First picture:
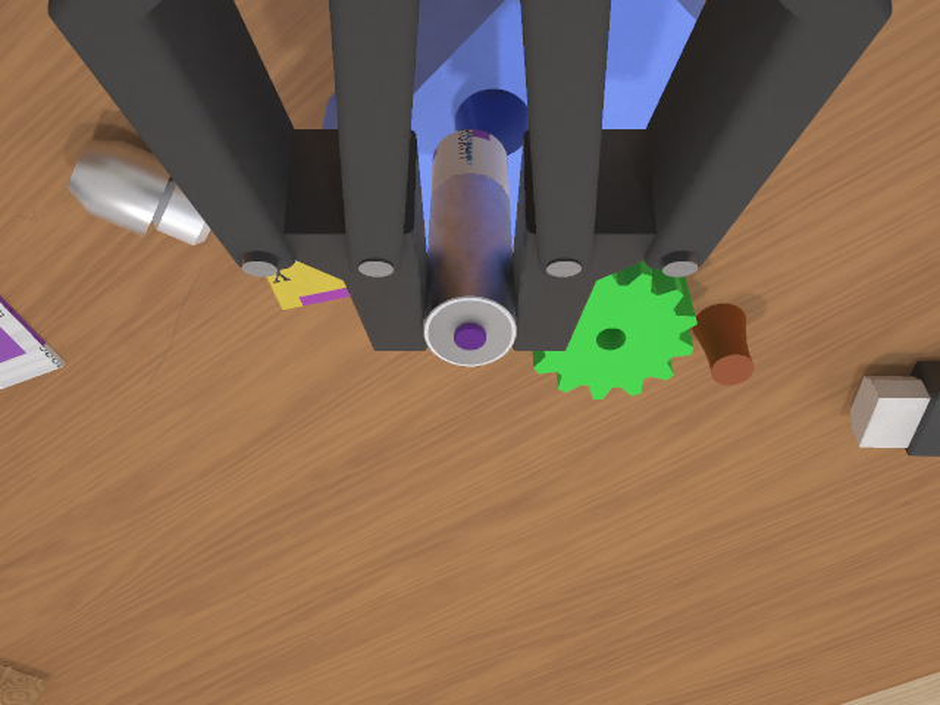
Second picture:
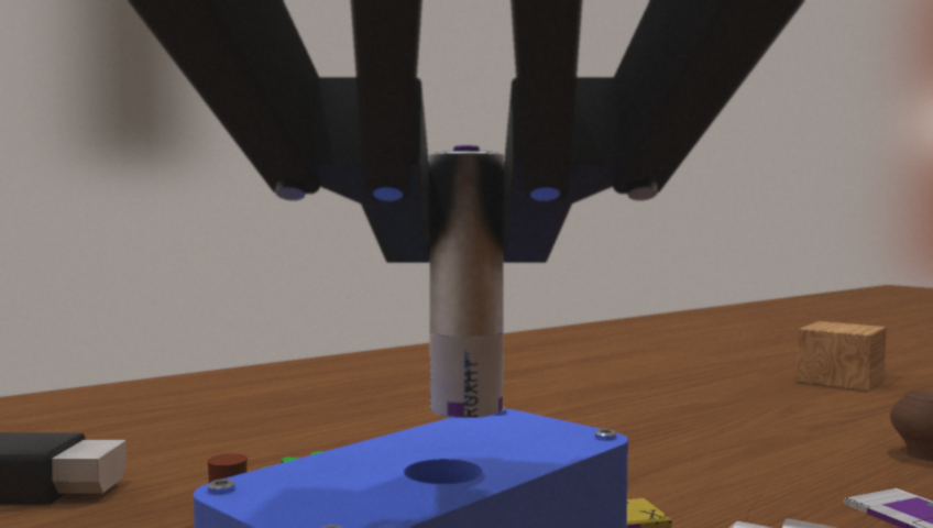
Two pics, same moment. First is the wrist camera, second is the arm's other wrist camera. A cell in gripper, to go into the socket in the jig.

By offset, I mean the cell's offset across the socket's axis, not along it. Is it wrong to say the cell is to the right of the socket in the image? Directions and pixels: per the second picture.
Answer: No

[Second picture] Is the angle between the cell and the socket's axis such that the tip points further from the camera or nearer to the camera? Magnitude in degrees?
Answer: 0°

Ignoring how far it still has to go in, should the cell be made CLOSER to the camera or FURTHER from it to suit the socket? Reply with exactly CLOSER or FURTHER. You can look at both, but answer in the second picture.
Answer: CLOSER

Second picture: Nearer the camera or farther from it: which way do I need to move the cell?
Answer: Nearer the camera.
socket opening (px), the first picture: x=492, y=124
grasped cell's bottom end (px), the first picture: x=470, y=161
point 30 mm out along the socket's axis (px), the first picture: x=495, y=209
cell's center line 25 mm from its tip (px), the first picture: x=470, y=238
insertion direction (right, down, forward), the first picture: [0.00, -0.67, 0.74]
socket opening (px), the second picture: x=443, y=470
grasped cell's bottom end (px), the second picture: x=466, y=409
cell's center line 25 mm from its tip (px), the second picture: x=466, y=282
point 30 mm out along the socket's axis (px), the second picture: x=442, y=318
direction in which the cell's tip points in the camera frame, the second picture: [0.00, 1.00, 0.07]
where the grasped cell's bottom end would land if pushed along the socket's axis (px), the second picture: x=466, y=468
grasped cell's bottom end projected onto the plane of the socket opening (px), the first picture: x=470, y=129
